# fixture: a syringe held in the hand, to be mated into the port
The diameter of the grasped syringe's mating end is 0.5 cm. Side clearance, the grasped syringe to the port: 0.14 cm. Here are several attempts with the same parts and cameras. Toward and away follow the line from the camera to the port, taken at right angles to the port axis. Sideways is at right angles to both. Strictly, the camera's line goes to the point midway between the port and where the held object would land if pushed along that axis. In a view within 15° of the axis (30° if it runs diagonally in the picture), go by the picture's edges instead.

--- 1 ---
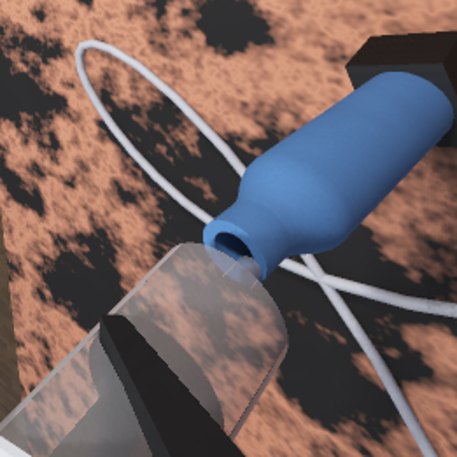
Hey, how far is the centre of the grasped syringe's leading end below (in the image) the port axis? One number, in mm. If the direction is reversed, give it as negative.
+3.3
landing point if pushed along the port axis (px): (252, 264)

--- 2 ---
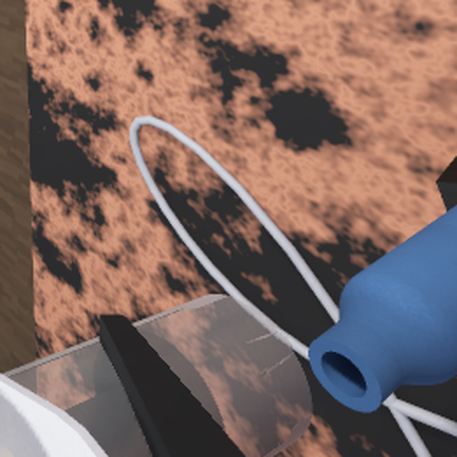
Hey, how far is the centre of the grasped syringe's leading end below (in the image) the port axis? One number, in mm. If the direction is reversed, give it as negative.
-8.3
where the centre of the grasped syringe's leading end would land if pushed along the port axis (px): (328, 310)

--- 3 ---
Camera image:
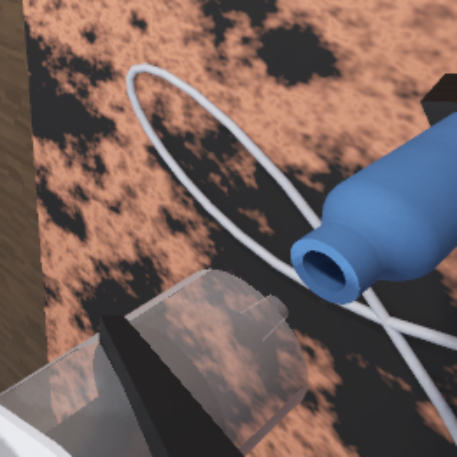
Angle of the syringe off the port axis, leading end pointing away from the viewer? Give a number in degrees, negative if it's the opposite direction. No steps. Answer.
0
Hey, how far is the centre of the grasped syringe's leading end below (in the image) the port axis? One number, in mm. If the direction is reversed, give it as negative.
0.0
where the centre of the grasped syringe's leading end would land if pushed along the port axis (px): (323, 270)

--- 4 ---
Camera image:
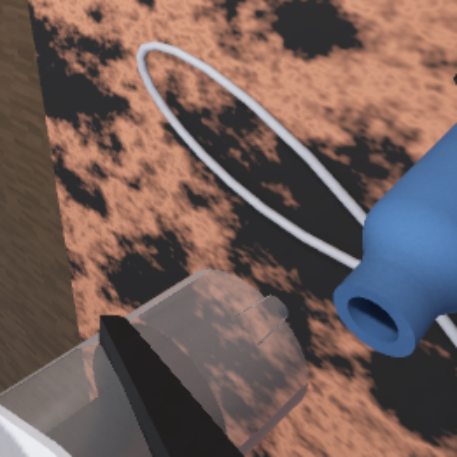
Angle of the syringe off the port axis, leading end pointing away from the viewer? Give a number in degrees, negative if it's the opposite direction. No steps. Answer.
+6
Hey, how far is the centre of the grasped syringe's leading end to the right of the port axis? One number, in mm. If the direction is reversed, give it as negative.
-10.5
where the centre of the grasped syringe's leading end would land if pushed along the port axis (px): (306, 276)

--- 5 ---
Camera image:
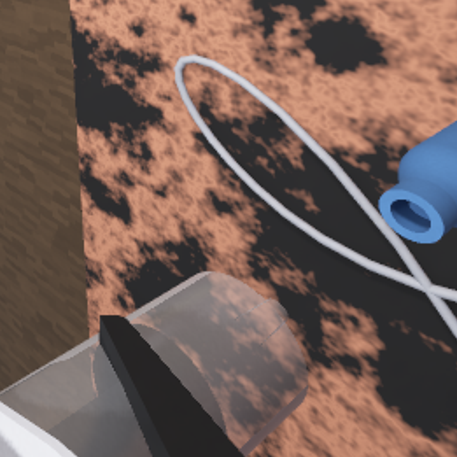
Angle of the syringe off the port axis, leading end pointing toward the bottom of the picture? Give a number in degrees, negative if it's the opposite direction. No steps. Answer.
0
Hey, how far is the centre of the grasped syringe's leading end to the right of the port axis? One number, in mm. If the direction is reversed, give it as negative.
-1.4
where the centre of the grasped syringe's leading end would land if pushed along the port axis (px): (403, 213)

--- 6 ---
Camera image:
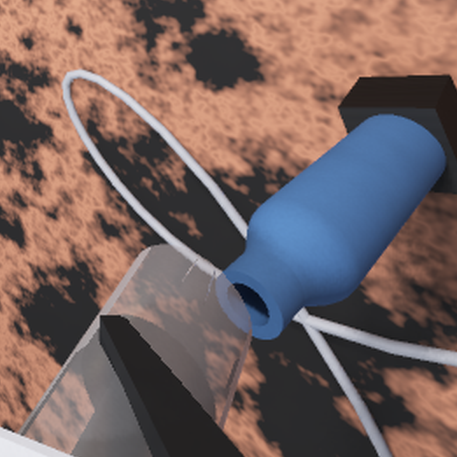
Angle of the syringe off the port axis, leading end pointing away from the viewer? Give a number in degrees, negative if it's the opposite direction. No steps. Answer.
+6
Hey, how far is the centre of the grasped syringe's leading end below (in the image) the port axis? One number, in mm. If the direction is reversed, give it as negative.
-8.7
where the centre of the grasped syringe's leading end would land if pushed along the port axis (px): (206, 266)

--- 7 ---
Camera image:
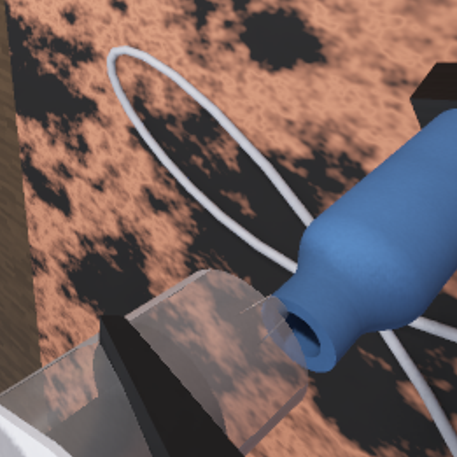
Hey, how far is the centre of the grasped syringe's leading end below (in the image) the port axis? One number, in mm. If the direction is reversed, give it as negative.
-4.5
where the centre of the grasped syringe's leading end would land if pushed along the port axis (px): (277, 306)

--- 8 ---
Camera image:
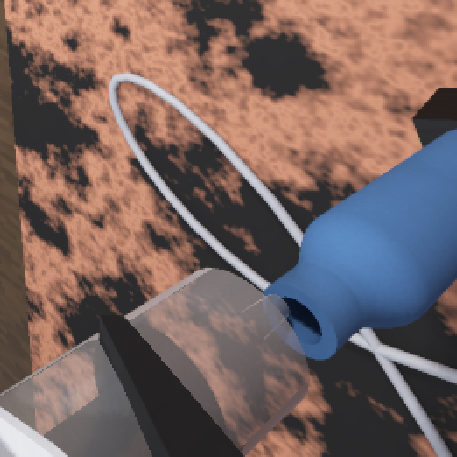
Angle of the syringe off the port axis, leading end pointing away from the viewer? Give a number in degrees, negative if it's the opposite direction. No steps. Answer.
-1
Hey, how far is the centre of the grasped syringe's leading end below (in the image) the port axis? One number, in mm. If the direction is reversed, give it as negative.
-3.2
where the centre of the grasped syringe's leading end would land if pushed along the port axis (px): (278, 305)
